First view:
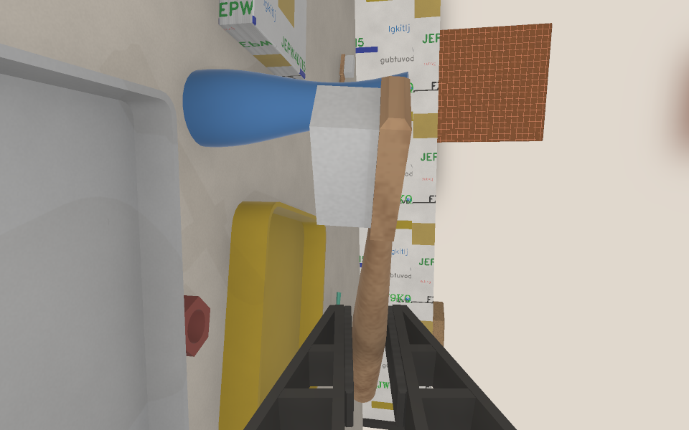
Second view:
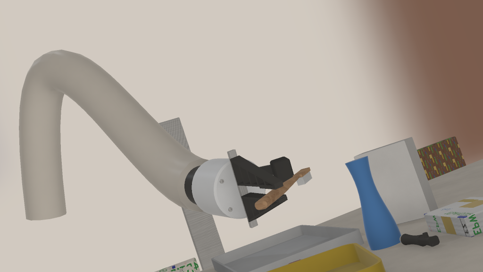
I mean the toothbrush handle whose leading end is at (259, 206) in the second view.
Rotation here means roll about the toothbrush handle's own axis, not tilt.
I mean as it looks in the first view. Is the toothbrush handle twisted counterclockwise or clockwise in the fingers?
clockwise
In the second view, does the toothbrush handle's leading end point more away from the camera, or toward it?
toward
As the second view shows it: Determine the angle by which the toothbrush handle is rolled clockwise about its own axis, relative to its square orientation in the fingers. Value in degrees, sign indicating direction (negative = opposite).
-5
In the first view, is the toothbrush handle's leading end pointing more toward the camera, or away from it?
away
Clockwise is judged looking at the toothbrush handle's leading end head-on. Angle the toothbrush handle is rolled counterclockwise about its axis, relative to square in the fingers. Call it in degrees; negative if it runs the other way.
5
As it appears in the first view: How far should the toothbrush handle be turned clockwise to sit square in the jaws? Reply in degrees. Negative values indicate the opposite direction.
-5
